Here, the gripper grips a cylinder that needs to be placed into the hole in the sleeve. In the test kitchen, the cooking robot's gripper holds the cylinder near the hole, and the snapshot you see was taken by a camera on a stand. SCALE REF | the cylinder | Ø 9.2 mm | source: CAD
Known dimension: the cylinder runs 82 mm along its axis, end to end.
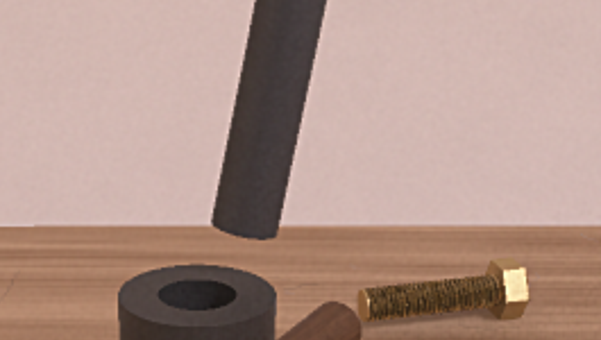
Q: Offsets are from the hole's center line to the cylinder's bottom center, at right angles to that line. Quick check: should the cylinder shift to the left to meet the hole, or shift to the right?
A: It should shift to the left.

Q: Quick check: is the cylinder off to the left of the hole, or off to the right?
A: It's off to the right.

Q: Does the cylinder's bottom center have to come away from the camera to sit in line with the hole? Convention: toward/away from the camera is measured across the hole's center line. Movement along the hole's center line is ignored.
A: no

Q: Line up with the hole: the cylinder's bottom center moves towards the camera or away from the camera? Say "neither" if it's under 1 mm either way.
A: towards

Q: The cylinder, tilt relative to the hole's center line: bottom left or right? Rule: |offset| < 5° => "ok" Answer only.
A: left

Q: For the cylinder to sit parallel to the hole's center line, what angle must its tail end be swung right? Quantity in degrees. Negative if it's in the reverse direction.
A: -11

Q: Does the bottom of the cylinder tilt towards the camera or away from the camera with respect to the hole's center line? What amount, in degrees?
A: towards, 5°

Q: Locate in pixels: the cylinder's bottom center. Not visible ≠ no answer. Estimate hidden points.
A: (244, 228)

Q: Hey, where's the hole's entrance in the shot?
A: (197, 294)

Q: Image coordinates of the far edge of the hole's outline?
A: (197, 279)

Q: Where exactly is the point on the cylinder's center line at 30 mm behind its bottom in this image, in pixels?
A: (289, 9)

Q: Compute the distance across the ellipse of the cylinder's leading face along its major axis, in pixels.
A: 67 px

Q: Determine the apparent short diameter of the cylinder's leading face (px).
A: 19 px

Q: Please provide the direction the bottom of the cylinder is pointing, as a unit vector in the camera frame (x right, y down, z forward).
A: [-0.18, 0.89, 0.41]

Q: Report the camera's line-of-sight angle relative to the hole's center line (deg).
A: 67°

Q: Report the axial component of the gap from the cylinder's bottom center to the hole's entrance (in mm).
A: 6.5 mm

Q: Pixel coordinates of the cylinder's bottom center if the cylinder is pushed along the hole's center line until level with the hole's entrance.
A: (243, 272)
